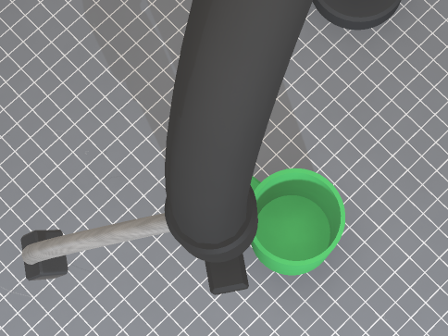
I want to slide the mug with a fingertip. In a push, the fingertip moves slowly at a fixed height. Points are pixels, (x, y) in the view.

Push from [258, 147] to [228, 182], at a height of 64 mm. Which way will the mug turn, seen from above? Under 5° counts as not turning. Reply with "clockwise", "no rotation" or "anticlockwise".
anticlockwise
